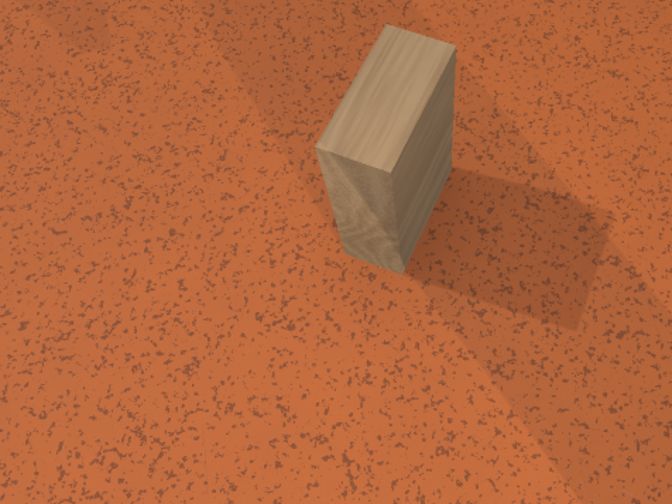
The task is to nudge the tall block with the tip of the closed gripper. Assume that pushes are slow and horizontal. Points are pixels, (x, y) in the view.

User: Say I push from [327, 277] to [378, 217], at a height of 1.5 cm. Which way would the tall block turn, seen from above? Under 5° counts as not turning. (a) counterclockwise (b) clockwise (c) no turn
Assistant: c
